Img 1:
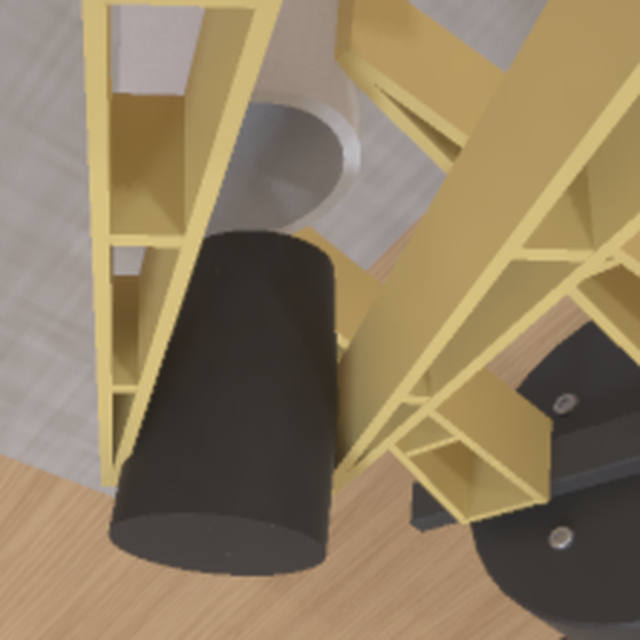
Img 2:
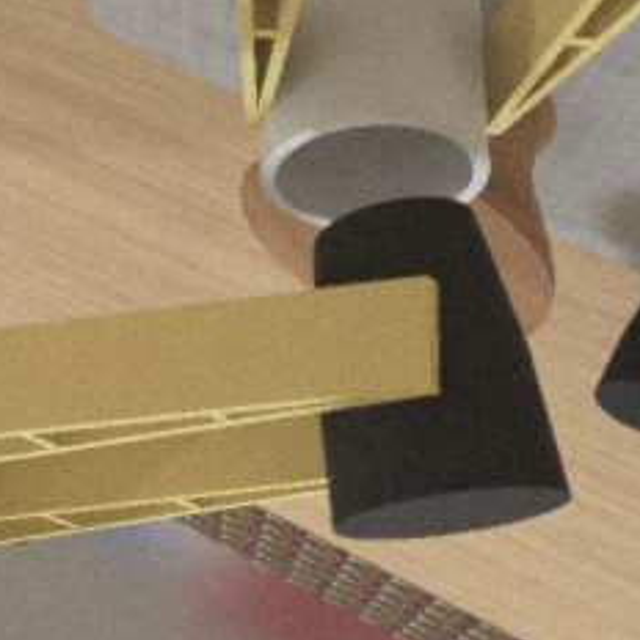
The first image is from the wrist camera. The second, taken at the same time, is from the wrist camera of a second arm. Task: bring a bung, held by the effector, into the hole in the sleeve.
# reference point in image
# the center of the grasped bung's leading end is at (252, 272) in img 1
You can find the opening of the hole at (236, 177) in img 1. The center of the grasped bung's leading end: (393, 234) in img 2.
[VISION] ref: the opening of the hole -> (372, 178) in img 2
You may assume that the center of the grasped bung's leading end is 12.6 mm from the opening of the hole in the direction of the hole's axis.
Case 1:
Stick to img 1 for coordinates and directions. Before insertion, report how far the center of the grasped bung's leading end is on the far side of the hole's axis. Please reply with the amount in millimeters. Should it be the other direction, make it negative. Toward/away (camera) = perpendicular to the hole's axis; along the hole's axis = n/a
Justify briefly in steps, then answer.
Img 1: leading end at (252, 272), hole at (236, 177)
Img 2: leading end at (393, 234), hole at (372, 178)
Let g be the gap along the axis, d the offset away from img 1's camera, and s the offset to the right in img 1
s ≈ 2.1 mm
In img 1 it looks 13.2 mm out along the axis: 0.8 g + 0.61 d = 13.2
In img 2 it looks 8.4 mm out along the axis: 0.86 g - 0.31 d - 0.4 s = 8.4
Solving: g = 12.6 mm, d = 5.1 mm
So: 5.1
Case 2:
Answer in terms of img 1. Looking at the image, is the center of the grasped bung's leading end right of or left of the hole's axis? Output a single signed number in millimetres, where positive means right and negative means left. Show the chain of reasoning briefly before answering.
Leading end at (252, 272), hole at (236, 177)
Gap along the axis ≈ 12.6 mm
Pushed straight in, it lands at (251, 198)
Its miss has a component of 14.5 px right
Scale that way ≈ 6.94 px/mm
Offset = 14.5 / 6.94 = 2.1 mm
So: 2.1
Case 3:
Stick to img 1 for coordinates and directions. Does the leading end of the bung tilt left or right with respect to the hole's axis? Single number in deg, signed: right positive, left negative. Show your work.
Leading end at (252, 272)
30 mm back along its center line: (226, 465)
If it were straight, that would be at (255, 457)
The difference has a component of 29.3 px left
At about 7.13 px/mm, that's 29.3 / 7.13 = 4.1 mm
Its back end leans asin(4.1 / 30) = 8° that way, so its leading end points right
So: 8
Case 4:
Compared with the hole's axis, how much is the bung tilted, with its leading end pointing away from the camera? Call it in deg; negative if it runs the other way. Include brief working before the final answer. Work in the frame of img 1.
If it were straight, the bung would be seen about 57° from end-on
It's seen about 62° from end-on
Its back end leans 62 - 57 = 5° away from the camera, so its leading end points towards the camera
So: -5
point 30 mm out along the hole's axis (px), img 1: (238, 360)
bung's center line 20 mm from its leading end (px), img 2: (418, 361)
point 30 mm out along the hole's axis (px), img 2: (374, 356)
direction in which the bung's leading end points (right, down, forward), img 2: [-0.09, -0.93, 0.34]
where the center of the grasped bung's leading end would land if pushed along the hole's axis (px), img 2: (391, 160)
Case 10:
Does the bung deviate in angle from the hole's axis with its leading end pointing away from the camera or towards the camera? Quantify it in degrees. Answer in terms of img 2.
3° towards
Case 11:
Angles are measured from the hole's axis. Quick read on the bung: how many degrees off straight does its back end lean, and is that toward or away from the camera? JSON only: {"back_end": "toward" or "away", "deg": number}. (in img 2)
{"back_end": "away", "deg": 3}
